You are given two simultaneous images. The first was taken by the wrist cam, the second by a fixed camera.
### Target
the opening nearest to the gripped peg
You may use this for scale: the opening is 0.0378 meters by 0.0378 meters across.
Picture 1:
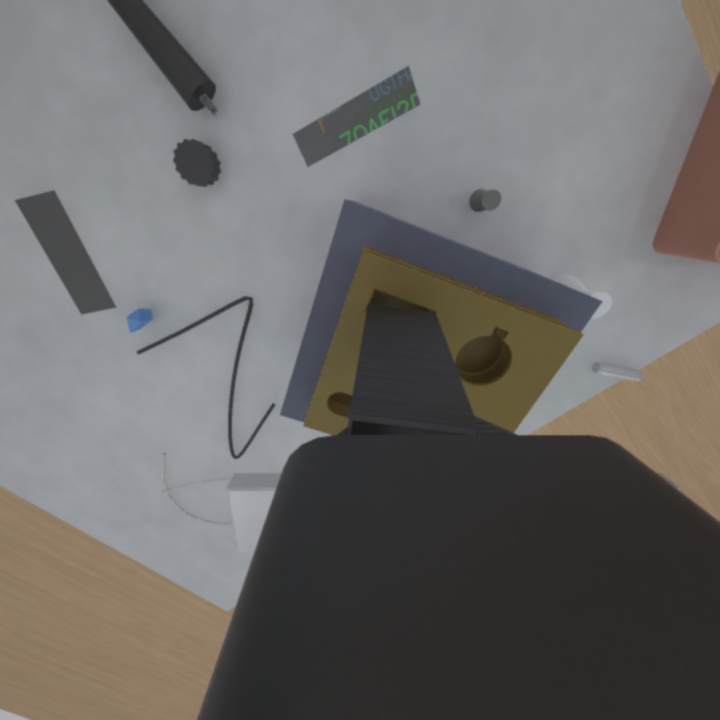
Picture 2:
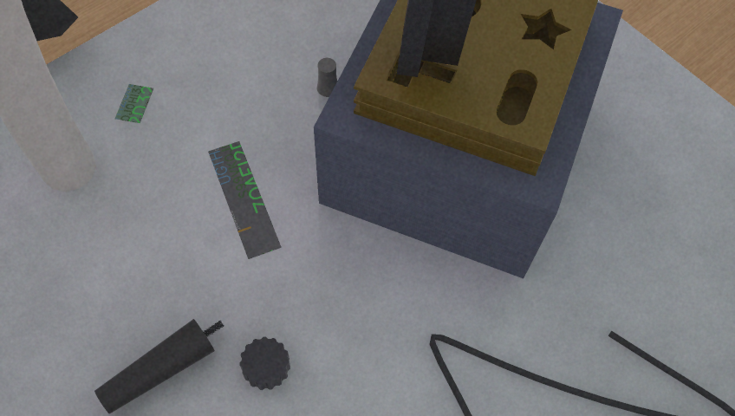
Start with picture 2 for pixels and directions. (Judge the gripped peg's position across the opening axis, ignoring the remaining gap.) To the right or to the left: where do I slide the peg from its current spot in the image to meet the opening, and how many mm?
To the left, 1 mm
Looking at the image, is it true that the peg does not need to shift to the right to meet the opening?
Yes
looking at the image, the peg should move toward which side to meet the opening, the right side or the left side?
the left side
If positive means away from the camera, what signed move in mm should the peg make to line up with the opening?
-2 mm
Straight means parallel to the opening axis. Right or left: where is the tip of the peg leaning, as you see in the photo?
left
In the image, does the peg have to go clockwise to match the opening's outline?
Yes.
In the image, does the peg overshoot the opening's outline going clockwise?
No.
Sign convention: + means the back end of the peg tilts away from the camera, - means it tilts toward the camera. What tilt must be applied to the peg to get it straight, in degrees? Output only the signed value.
+2
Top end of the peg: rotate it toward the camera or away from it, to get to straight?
Away
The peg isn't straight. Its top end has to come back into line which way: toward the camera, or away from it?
away
